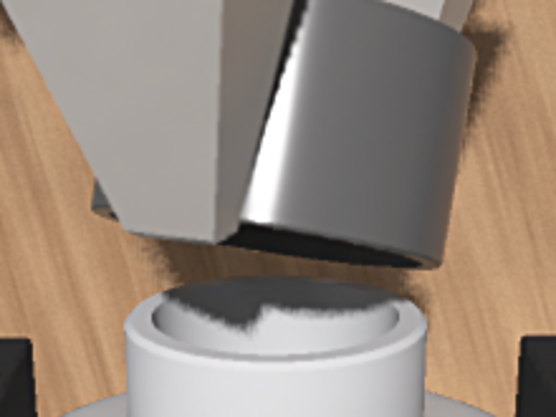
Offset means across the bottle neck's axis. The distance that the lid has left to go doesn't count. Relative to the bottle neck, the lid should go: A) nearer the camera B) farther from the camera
B
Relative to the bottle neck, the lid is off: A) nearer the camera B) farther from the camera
A
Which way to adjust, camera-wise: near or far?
Far.
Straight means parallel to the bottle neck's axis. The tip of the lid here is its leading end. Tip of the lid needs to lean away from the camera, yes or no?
Yes
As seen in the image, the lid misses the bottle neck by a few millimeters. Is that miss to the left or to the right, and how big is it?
To the left, 1.0 mm
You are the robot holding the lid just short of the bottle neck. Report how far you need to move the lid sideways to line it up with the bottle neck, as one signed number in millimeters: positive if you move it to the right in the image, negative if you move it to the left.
+1.0 mm
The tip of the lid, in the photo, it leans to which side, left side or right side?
left
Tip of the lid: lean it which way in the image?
Right
